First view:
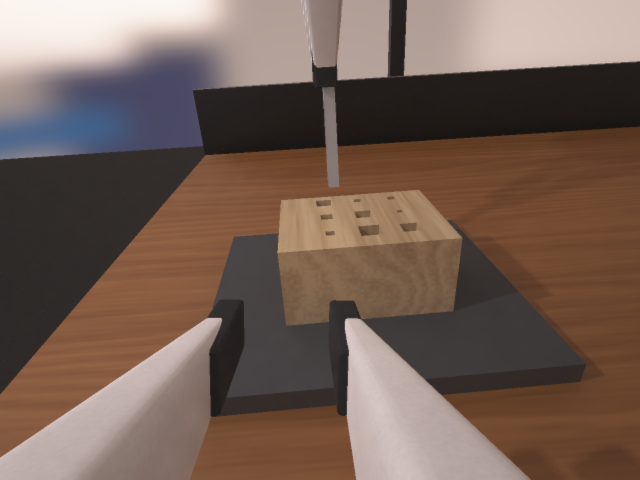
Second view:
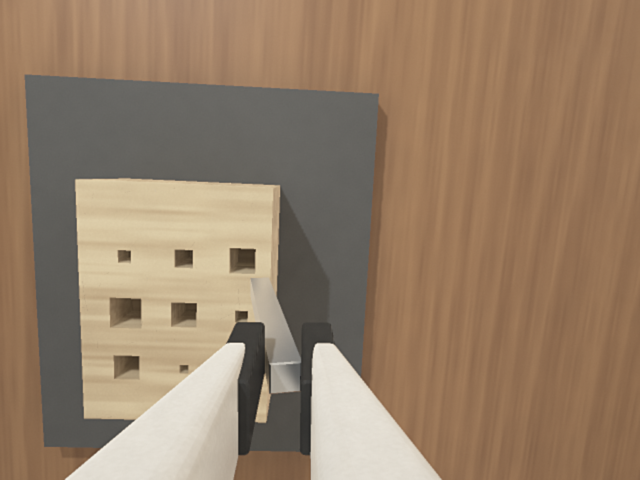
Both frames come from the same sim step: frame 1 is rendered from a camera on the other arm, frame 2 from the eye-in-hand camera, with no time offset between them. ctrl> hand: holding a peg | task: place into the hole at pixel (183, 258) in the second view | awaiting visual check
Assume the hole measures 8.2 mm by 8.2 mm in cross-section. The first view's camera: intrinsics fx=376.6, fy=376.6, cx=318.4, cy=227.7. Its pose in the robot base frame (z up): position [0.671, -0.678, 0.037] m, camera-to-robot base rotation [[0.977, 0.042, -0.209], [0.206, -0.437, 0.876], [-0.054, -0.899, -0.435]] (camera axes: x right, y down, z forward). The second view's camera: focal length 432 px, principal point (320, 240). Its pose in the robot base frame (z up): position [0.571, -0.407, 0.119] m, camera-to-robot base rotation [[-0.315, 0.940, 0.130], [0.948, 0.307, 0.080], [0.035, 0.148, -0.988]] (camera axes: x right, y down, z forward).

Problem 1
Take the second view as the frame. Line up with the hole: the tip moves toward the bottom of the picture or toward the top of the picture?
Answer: up

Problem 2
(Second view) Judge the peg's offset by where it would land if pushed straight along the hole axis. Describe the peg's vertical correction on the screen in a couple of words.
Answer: Move it up

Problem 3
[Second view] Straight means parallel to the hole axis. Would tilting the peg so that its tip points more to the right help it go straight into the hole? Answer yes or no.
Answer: yes

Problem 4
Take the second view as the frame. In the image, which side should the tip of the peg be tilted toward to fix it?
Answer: Right
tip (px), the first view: (333, 186)
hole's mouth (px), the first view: (326, 216)
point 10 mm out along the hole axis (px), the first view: (326, 203)
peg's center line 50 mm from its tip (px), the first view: (330, 118)
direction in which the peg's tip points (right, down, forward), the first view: [0.06, 0.96, 0.27]
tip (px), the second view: (259, 286)
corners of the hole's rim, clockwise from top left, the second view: (174, 249), (193, 250), (193, 268), (174, 267)
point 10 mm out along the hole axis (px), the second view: (177, 263)
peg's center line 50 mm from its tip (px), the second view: (271, 328)
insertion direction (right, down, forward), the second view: [-0.03, -0.15, 0.99]
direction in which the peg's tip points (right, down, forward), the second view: [-0.21, -0.16, 0.97]
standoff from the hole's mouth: 9.5 mm
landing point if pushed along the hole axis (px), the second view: (261, 281)
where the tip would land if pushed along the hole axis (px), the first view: (334, 198)
